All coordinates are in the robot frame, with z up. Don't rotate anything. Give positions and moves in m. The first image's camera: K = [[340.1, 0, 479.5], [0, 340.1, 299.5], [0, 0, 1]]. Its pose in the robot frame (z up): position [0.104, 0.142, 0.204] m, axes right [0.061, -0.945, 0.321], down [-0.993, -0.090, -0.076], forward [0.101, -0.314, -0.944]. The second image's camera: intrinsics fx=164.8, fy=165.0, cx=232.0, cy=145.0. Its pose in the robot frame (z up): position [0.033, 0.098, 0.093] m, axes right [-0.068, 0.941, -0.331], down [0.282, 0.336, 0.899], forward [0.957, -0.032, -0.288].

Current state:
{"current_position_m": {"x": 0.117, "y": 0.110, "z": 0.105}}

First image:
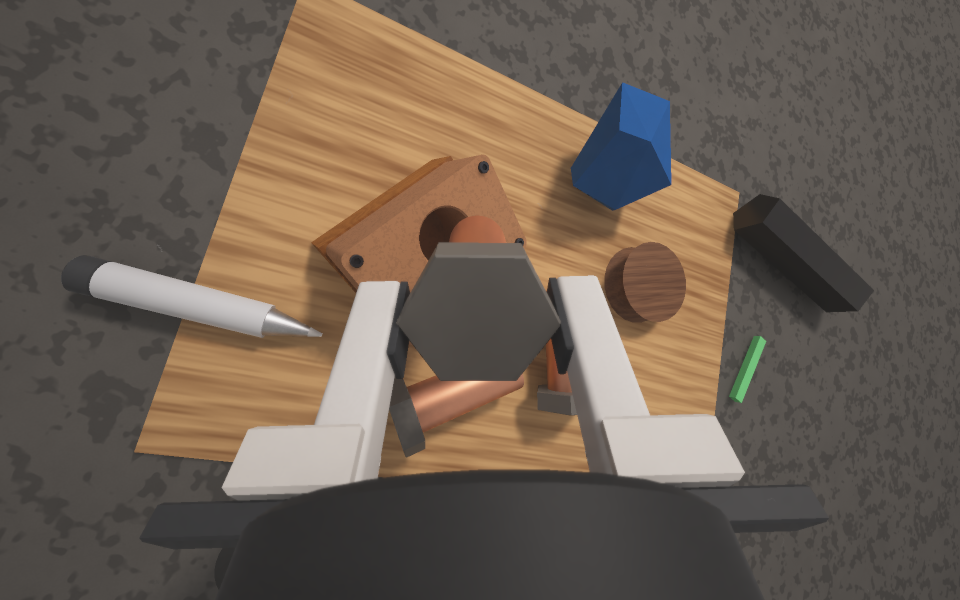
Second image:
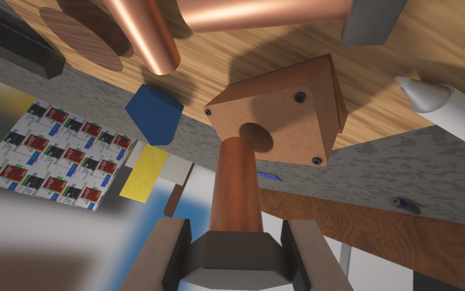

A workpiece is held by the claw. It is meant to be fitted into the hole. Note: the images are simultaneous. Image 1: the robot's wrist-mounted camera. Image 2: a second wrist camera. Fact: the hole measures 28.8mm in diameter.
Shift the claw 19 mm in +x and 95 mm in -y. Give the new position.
{"x": 0.136, "y": 0.015, "z": 0.105}

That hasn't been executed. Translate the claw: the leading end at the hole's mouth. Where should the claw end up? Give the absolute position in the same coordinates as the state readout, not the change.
{"x": 0.122, "y": 0.120, "z": 0.090}
